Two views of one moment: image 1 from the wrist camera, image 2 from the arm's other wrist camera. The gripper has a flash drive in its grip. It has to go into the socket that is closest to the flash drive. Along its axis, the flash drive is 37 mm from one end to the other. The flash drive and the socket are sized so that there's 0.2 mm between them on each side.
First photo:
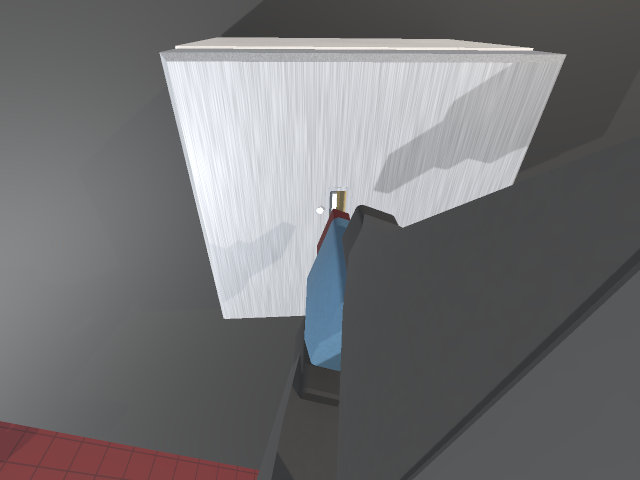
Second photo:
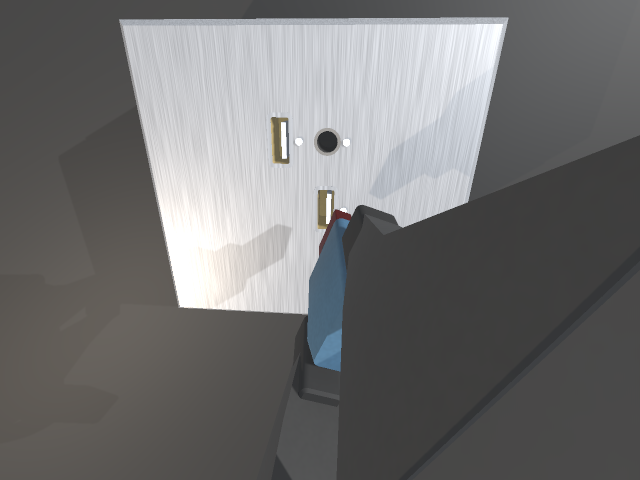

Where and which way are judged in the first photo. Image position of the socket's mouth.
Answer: [337, 209]
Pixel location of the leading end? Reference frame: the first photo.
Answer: [332, 230]
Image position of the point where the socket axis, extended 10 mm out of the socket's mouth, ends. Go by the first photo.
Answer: [341, 227]
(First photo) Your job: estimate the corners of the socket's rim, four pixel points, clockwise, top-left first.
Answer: [329, 191], [346, 190], [343, 226], [328, 227]
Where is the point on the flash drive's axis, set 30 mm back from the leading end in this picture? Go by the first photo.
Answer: [340, 309]
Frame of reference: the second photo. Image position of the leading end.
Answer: [334, 230]
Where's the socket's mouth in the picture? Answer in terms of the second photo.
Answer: [325, 210]
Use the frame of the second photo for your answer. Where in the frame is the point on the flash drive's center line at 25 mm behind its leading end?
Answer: [341, 292]
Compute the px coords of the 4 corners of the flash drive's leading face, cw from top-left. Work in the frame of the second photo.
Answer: [335, 208], [351, 213], [333, 251], [318, 246]
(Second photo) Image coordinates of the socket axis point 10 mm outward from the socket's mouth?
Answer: [324, 222]
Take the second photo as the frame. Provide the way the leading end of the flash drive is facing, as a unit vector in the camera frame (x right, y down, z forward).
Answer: [0.00, -0.49, 0.87]
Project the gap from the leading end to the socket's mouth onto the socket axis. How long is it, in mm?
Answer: 12.9 mm
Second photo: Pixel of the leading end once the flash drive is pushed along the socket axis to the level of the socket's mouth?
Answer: [334, 214]
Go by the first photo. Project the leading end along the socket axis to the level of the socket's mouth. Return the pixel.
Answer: [327, 206]
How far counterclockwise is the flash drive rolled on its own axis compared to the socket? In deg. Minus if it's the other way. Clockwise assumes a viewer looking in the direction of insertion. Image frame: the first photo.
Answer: -19.7
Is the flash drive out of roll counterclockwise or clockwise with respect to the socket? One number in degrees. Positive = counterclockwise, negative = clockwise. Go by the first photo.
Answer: -19.7
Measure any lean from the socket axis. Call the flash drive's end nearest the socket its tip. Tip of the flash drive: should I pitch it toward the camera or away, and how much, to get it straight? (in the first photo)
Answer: Toward, 6.2°
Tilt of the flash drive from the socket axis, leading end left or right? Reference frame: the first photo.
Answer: right
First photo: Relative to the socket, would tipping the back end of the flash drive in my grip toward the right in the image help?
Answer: Yes
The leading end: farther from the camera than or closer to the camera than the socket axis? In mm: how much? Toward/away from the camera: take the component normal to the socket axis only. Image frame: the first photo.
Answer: closer, 1.9 mm
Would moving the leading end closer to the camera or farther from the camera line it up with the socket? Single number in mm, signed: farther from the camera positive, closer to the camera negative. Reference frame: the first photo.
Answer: 1.9
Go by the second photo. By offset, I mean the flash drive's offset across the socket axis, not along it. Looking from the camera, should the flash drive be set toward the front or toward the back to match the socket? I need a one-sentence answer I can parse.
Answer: It should be set toward the front.
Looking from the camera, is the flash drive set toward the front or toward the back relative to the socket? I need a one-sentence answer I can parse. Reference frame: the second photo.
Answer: It is set toward the back.
